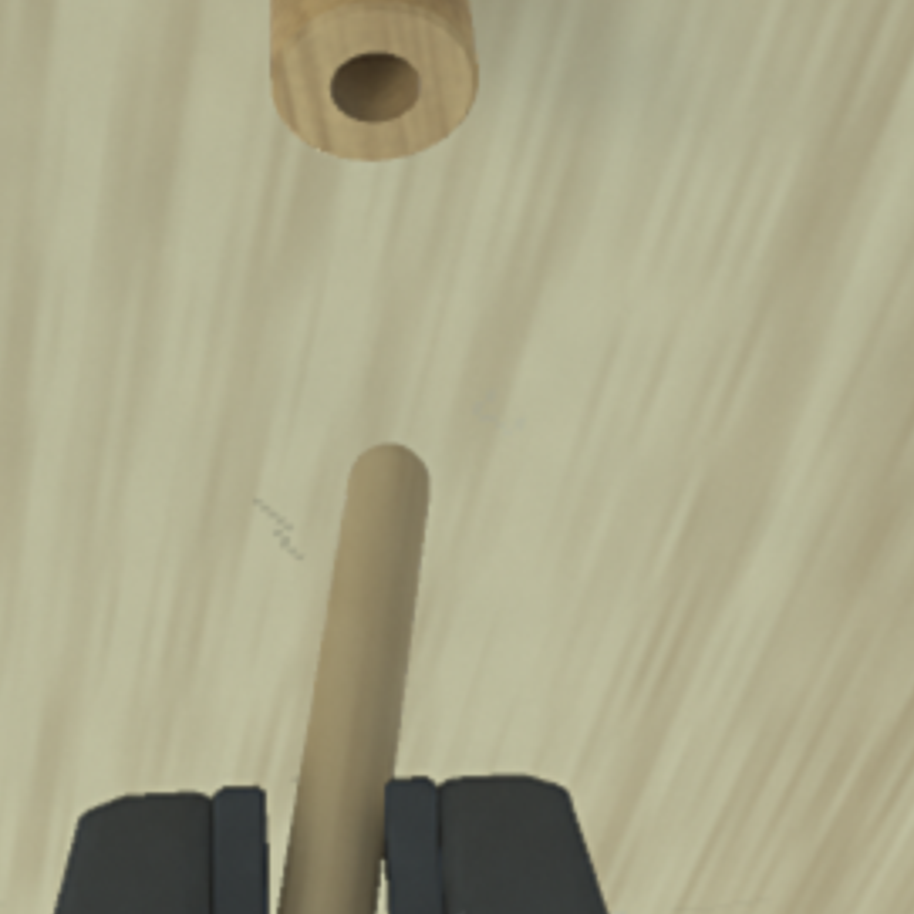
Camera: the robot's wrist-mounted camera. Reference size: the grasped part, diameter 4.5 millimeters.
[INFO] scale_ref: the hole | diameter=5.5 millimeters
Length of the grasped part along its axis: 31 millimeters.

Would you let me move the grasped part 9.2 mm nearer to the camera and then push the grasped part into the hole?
Not yet. Tilt the grasped part's back end 10° to the right, pivoting on its leading end. Then make that move, and push it straight in.

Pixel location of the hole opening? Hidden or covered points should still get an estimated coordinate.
(375,87)

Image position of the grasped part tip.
(394,453)

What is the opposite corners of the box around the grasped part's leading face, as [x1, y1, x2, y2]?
[375, 441, 412, 464]

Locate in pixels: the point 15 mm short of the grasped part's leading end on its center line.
(358,694)

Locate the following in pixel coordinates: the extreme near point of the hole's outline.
(373,52)

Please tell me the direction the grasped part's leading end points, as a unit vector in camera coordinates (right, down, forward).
[0.10, -0.64, 0.76]

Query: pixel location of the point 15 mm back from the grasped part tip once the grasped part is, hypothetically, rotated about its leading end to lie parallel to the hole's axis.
(409,688)

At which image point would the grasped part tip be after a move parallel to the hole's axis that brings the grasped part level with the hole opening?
(377,200)
